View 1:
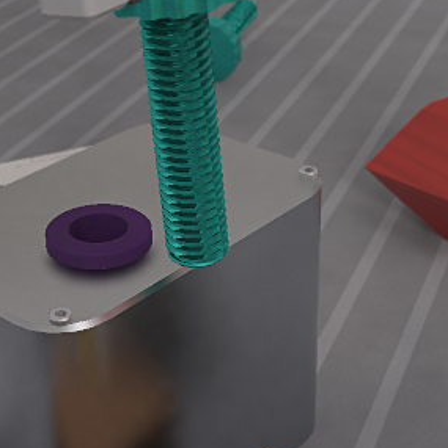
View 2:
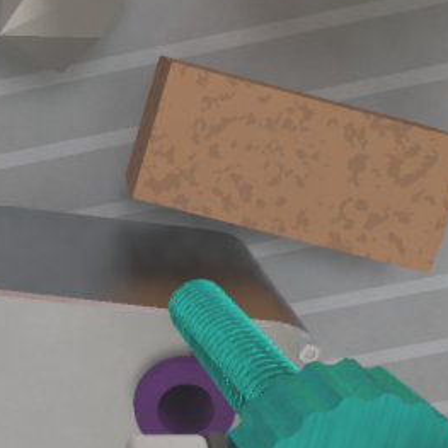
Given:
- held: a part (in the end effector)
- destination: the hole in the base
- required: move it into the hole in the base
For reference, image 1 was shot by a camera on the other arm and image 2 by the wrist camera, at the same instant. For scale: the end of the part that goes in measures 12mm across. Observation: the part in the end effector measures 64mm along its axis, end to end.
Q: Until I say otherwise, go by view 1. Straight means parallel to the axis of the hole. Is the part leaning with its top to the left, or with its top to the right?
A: Top to the left

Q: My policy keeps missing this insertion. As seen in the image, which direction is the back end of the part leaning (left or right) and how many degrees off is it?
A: Left, 4 degrees

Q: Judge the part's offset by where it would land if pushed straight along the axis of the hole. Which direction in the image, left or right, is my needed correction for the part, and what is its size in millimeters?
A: Left, 19.1 mm

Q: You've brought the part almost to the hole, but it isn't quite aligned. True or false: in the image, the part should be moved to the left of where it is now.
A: True

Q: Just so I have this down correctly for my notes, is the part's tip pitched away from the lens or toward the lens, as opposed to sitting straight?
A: Away

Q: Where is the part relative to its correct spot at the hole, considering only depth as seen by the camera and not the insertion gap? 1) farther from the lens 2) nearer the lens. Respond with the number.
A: 2
